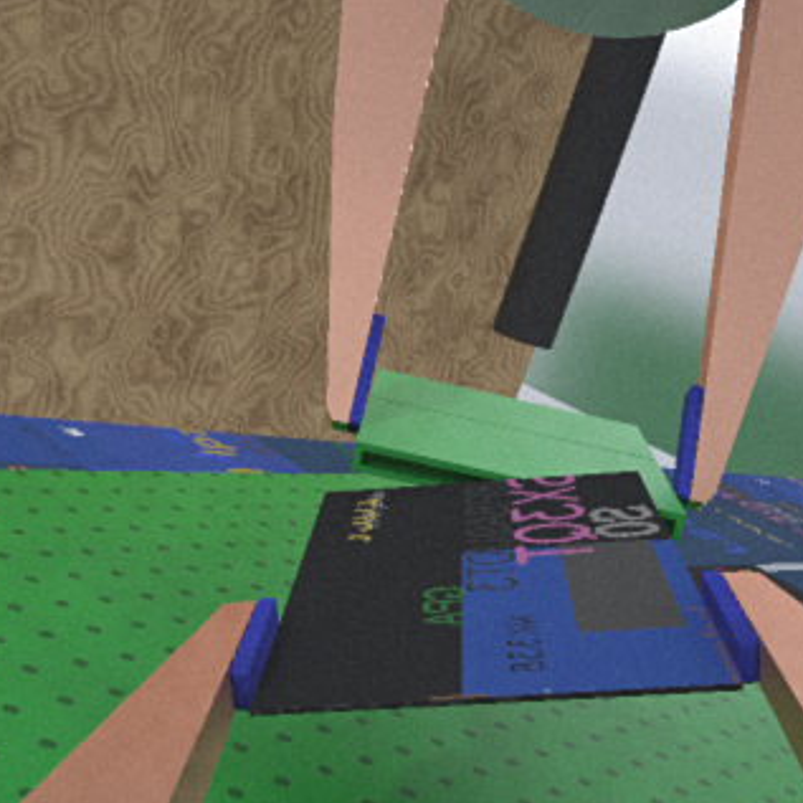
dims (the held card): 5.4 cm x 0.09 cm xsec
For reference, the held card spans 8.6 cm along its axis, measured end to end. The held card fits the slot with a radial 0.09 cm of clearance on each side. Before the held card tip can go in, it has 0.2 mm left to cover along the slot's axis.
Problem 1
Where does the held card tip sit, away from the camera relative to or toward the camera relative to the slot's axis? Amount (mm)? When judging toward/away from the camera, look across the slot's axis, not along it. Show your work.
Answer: Leading end at (480, 483), slot at (517, 492)
Gap along the axis ≈ 0.2 mm
Pushed straight in, it lands at (480, 483)
Its miss has a component of 13.6 px toward the camera
Scale that way ≈ 5.53 px/mm
Offset = 13.6 / 5.53 = 2.5 mm
So: 2.5 mm toward

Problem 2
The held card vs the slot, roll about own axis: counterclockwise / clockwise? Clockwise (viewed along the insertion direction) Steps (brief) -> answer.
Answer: Across its leading end, its midline runs from (333, 493) to (629, 473)
Matched to the slot, that would run from (335, 451) to (624, 515)
So it's rolled about 17° counterclockwise
So: counterclockwise

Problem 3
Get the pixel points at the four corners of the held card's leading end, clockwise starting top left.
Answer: (333, 491), (629, 470), (630, 475), (333, 496)

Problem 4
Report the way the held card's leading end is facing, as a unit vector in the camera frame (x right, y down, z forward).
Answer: [0.07, -0.32, 0.95]

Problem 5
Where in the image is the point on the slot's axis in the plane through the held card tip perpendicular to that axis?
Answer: (517, 492)
